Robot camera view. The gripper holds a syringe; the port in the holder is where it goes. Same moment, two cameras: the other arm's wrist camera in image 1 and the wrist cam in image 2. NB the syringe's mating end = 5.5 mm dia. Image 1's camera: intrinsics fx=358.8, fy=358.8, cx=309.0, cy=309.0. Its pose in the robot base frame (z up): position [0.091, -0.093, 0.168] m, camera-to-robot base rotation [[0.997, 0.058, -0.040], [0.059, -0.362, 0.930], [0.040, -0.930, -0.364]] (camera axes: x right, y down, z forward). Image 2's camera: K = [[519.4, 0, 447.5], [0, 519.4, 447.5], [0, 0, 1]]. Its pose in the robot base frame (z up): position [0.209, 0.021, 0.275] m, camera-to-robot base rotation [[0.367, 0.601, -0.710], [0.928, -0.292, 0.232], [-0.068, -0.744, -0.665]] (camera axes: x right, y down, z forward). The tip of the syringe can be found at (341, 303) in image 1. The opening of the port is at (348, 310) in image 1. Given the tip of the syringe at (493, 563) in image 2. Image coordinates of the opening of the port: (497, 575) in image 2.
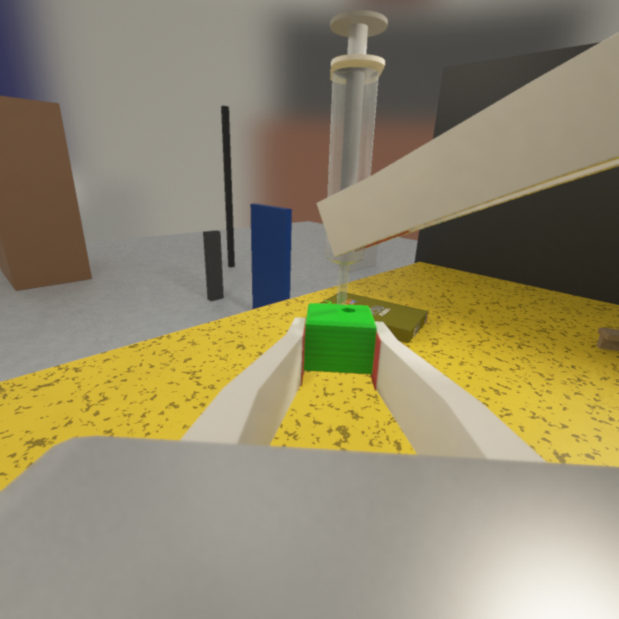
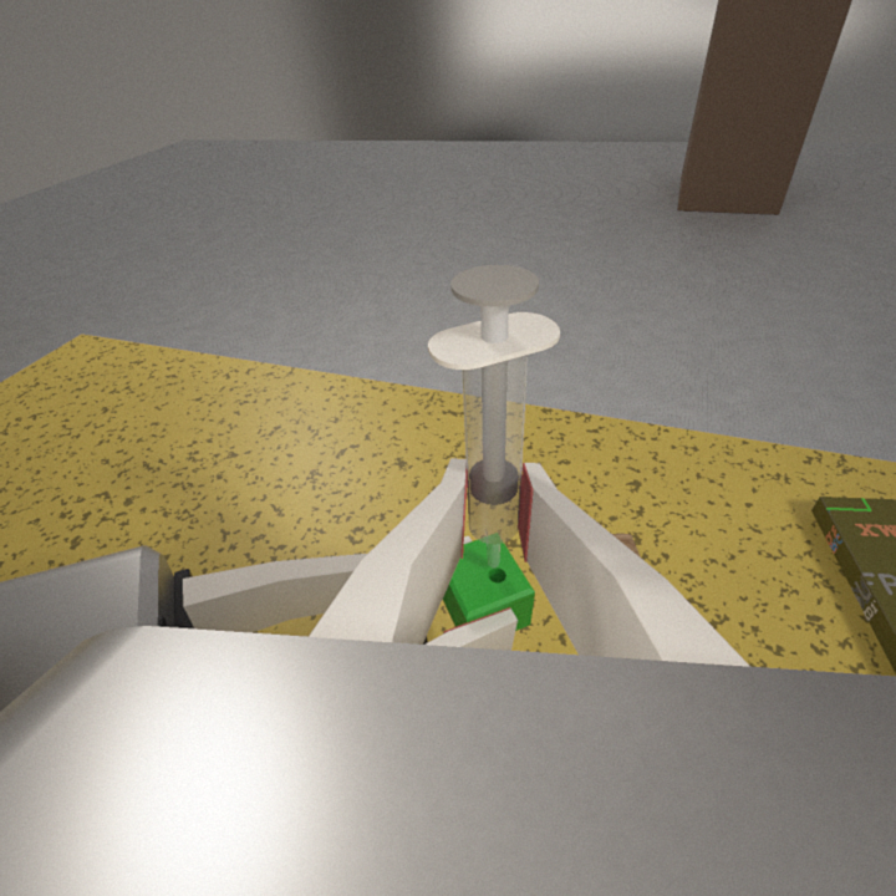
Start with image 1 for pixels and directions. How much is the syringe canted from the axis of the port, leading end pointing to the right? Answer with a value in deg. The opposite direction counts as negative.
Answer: 1
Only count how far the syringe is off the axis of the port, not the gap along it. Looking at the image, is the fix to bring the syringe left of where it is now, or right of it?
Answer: The fix is to bring it right.
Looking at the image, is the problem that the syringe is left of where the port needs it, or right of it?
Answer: It's left of it.
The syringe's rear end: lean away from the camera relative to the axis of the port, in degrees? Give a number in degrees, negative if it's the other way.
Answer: -1
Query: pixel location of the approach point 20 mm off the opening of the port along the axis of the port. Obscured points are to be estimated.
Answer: (351, 269)
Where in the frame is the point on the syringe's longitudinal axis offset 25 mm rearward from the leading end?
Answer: (344, 252)
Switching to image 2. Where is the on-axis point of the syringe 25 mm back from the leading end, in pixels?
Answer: (493, 519)
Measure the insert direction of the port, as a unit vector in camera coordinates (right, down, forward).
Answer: [0.03, 0.76, 0.65]
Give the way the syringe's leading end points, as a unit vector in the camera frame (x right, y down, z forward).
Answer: [0.05, 0.76, 0.65]
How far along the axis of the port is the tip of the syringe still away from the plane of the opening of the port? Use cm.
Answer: 0.31 cm
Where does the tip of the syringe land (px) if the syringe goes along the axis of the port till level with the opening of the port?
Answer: (493, 568)
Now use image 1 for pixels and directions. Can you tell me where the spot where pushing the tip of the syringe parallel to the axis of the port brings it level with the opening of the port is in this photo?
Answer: (341, 309)
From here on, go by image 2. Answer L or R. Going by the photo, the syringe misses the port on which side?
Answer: L
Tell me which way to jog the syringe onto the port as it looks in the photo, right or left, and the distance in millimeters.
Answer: Right, 1.7 millimeters
